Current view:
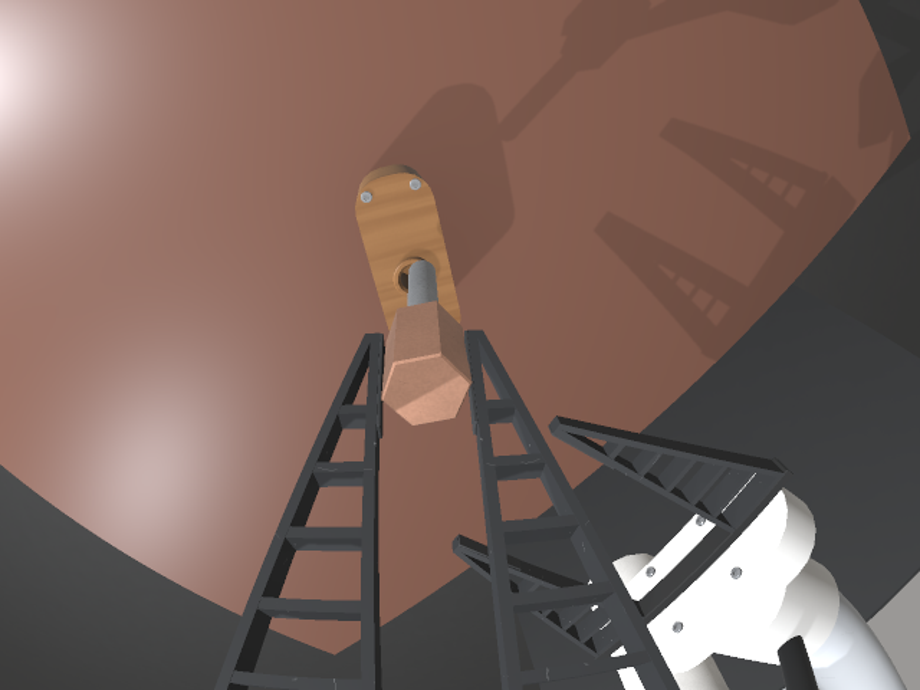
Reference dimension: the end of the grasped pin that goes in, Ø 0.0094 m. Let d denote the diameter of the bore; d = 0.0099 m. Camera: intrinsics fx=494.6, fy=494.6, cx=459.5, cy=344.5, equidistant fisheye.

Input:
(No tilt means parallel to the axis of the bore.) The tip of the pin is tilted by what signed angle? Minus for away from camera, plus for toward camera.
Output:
+3°

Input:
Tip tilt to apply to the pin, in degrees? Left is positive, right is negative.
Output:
+6°

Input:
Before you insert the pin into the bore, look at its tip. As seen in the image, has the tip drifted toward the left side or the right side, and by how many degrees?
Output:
The right side, 6 degrees

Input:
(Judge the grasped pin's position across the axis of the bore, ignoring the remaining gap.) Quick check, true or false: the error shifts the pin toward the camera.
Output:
True

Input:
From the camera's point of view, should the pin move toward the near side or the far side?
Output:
Toward the far side.

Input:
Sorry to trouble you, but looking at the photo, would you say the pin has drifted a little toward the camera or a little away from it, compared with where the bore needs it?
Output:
toward

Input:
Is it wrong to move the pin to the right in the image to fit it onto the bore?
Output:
Yes

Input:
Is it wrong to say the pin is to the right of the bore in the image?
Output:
No

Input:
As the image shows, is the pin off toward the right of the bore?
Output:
Yes
